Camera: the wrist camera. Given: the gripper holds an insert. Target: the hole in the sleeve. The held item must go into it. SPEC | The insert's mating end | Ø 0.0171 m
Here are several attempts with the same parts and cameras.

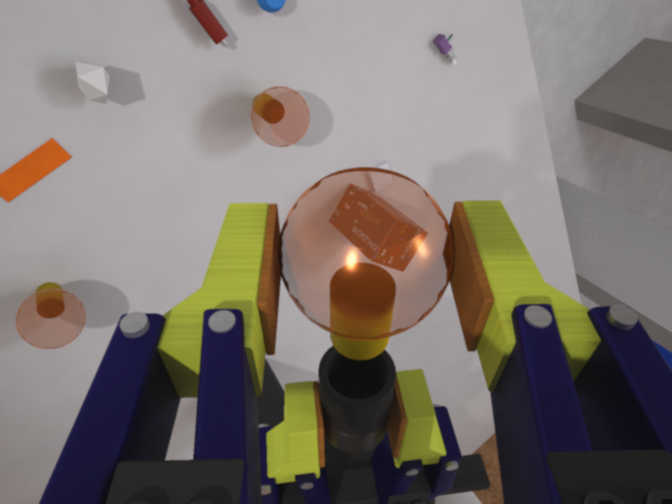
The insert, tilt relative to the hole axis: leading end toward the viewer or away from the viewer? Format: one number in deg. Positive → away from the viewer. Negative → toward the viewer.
0

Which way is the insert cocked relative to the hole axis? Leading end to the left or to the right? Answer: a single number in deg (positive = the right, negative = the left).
0

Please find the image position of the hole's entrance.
(357, 370)

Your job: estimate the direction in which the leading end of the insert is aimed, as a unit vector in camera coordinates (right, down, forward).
[0.00, 0.71, 0.70]

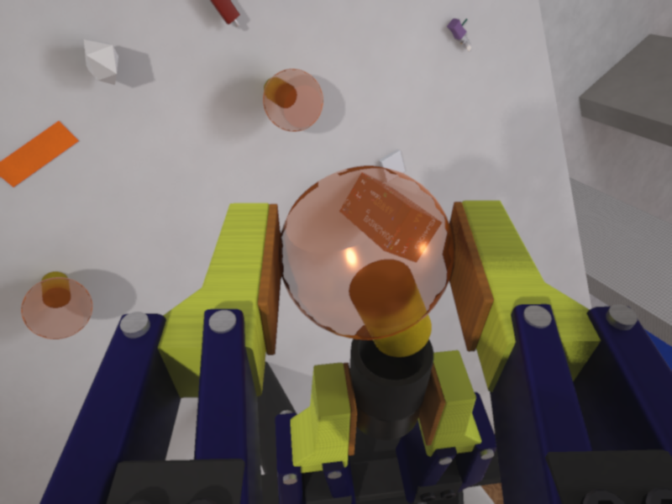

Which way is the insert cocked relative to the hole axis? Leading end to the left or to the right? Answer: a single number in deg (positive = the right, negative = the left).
21

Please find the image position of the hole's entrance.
(392, 349)

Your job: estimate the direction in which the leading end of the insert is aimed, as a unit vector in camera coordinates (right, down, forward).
[0.36, 0.67, 0.65]

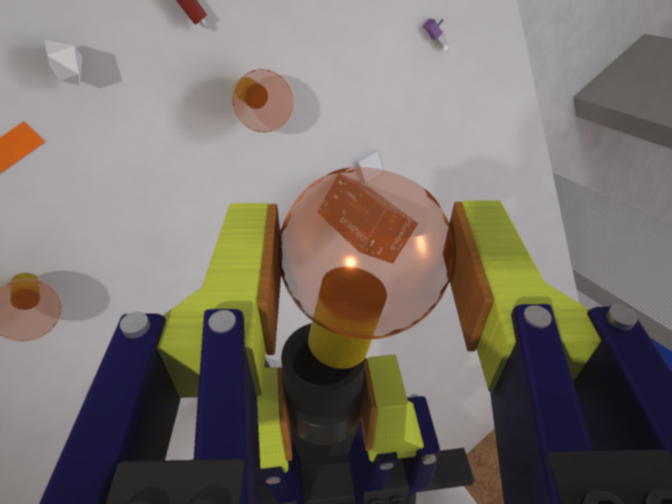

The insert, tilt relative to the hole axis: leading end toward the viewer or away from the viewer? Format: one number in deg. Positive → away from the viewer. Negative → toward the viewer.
-6

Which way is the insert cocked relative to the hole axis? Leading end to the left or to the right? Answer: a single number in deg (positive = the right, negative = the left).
-11

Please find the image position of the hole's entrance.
(323, 354)

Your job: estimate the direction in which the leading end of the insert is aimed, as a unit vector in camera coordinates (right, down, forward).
[-0.19, 0.77, 0.61]

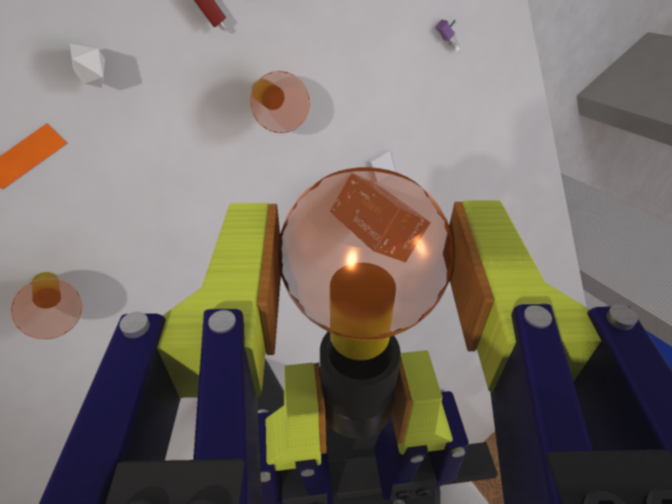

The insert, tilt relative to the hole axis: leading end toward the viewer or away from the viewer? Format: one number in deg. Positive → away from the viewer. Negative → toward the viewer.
0

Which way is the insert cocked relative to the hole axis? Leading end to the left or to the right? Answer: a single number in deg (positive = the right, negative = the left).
0

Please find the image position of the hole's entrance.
(360, 350)

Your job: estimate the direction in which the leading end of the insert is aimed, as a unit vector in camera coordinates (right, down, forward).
[0.00, 0.71, 0.70]
